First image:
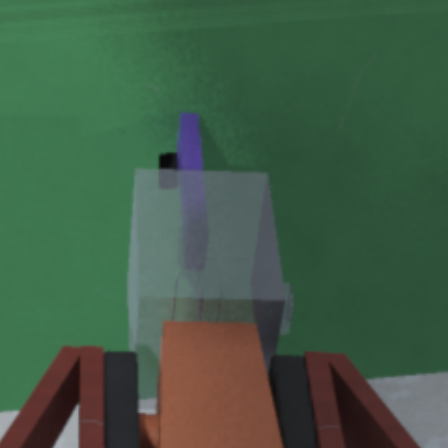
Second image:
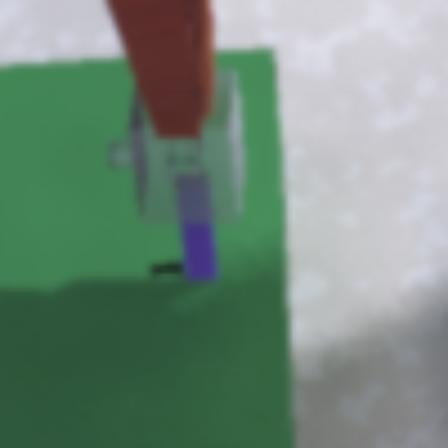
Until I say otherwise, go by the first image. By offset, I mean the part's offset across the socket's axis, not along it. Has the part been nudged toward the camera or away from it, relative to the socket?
Toward it
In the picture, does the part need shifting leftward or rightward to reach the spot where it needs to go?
It needs shifting leftward.
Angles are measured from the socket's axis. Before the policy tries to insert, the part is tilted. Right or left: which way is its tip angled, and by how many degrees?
Right, 5 degrees
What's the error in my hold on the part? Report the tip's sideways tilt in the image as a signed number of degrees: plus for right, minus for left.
5°
